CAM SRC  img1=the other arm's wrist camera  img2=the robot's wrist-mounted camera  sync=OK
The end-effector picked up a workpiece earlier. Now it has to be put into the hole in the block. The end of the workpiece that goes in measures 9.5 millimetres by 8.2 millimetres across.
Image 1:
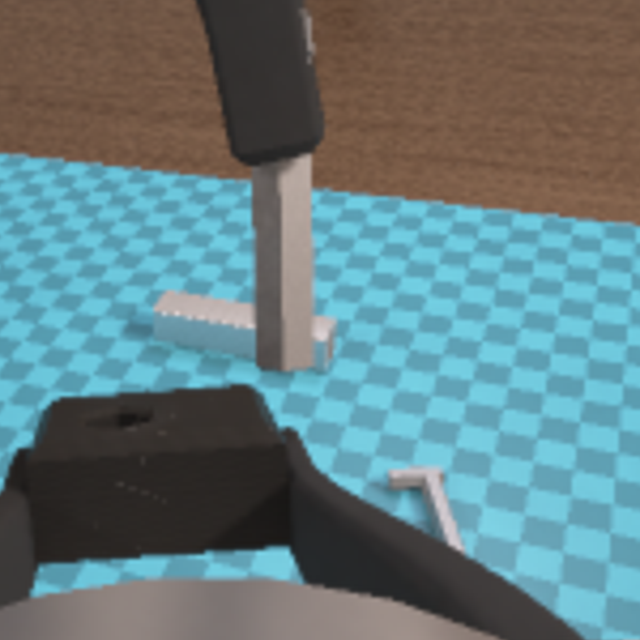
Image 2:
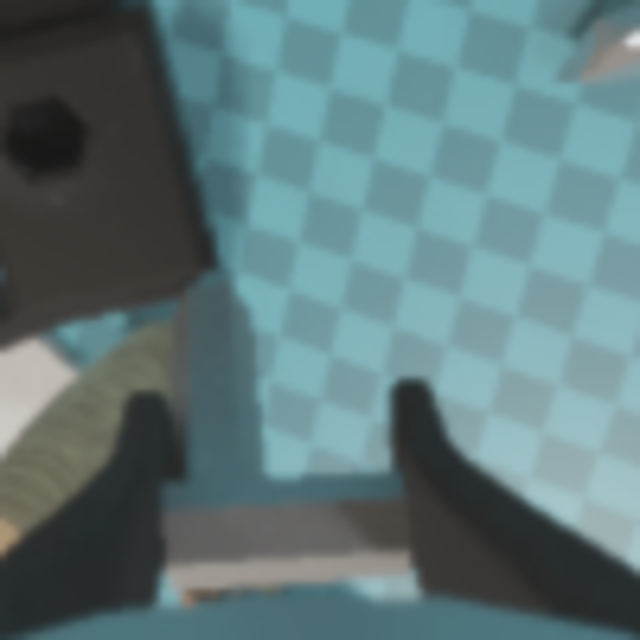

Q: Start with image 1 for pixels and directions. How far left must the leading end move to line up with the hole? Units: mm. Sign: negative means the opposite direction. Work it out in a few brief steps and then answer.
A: Leading end at [285, 366], hole at [116, 417]
Gap along the axis ≈ 2.1 mm
Pushed straight in, it lands at [286, 380]
Its miss has a component of 171.9 px right
Scale that way ≈ 7.07 px/mm
Offset = 171.9 / 7.07 = 24.3 mm
Final answer: +24.3

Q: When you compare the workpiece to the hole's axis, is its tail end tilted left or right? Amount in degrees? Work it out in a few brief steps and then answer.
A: Leading end at [285, 366]
20 mm back along its center line: [282, 231]
If it were straight, that would be at [277, 231]
The difference has a component of 5.3 px right
At about 7.03 px/mm, that's 5.3 / 7.03 = 0.8 mm
Its tail end leans asin(0.8 / 20) = 2° that way, so its leading end points left
Final answer: 2° right

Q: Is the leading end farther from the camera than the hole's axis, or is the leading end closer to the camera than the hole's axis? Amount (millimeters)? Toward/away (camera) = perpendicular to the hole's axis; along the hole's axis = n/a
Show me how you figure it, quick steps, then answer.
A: Image 1: leading end at [285, 366], hole at [116, 417]
Image 2: leading end at [212, 313], hole at [46, 138]
Let g be the gap along the axis, d the offset away from image 1's camera, and s the offset to the right in image 1
s ≈ 24.3 mm
In image 1 it looks 5.2 mm out along the axis: 0.96 g + 0.26 d - 0.02 s = 5.2
In image 2 it looks 24.3 mm across the axis (right is positive): 0.88 d + 0.48 s = 24.3
Solving: g = 2.0 mm, d = 14.4 mm
Final answer: 14.4 mm farther

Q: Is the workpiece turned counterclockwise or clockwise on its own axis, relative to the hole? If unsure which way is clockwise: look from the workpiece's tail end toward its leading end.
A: clockwise
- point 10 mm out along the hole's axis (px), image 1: [109, 345]
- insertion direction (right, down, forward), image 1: [0.09, 0.98, 0.17]
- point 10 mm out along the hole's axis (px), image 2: [38, 163]
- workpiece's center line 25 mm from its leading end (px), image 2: [215, 414]
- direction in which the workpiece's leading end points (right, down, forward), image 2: [-0.02, -0.36, 0.93]
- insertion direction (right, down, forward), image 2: [-0.02, -0.32, 0.95]
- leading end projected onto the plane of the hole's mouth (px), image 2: [211, 306]

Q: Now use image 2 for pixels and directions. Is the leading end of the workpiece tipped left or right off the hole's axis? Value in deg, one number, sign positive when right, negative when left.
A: 0
